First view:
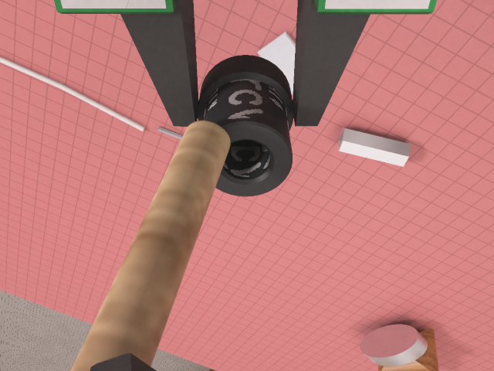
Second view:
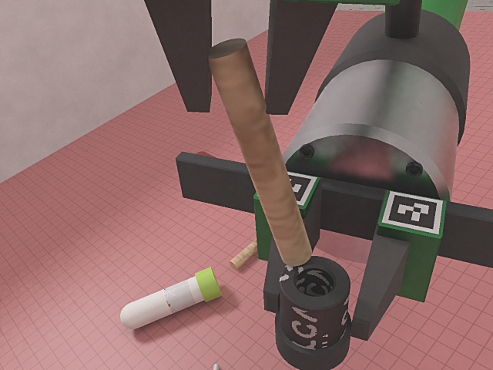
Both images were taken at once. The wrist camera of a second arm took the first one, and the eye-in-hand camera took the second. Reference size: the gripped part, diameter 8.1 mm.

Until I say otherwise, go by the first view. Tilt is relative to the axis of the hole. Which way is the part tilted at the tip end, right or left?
Right
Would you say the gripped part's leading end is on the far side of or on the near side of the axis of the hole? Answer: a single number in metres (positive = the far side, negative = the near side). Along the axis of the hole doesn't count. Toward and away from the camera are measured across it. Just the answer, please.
-0.005
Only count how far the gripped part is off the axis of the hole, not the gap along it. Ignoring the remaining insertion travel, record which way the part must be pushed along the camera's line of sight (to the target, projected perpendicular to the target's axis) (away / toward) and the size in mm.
Away, 5 mm
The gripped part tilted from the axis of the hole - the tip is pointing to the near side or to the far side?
Near side
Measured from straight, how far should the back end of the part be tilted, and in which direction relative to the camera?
7°, toward the camera
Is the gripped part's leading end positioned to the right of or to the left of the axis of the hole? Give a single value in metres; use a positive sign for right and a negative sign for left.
-0.007
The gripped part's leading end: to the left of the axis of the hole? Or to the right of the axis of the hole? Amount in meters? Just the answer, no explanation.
Left, 0.007 m
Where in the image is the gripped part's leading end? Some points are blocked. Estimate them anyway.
[207, 139]
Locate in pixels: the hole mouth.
[245, 162]
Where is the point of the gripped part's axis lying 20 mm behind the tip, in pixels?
[170, 229]
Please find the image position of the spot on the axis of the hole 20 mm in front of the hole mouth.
[245, 243]
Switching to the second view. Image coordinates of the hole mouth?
[314, 279]
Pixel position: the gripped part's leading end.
[296, 254]
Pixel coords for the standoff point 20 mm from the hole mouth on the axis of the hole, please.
[317, 218]
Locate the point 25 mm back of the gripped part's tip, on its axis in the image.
[271, 180]
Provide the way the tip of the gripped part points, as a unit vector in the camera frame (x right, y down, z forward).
[0.30, 0.76, 0.58]
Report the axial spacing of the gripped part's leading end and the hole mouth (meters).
0.001 m
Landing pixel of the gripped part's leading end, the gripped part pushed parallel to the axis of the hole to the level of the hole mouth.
[296, 257]
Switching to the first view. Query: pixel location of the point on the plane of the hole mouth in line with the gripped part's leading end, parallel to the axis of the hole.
[208, 135]
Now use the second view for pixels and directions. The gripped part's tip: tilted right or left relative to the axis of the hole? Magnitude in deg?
Right, 14°
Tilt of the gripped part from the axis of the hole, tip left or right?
Right
